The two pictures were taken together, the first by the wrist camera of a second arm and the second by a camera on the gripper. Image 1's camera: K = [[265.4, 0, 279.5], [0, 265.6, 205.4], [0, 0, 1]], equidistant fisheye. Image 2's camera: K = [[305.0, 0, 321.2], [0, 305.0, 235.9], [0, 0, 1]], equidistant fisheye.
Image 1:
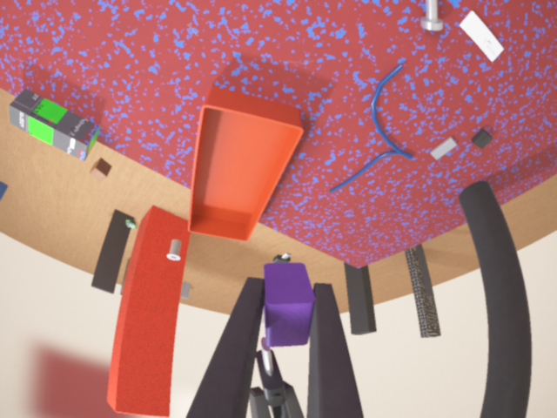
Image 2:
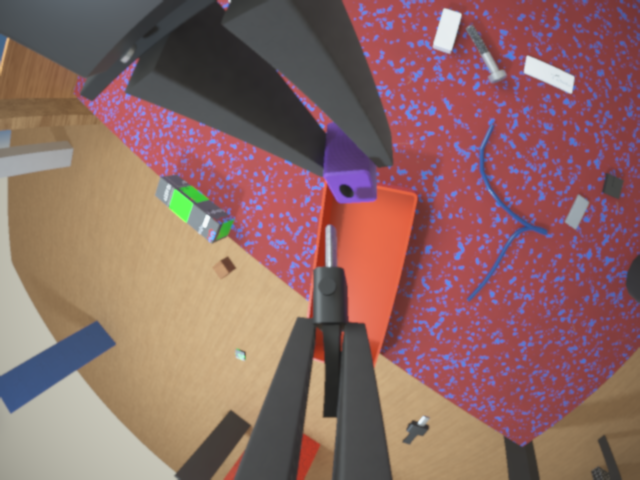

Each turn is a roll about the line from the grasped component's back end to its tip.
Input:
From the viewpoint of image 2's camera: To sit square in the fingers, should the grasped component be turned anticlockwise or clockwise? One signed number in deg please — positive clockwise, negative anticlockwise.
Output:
7

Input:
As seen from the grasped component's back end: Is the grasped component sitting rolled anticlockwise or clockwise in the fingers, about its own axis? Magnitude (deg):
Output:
anticlockwise, 7 degrees

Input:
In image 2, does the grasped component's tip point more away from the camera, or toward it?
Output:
away
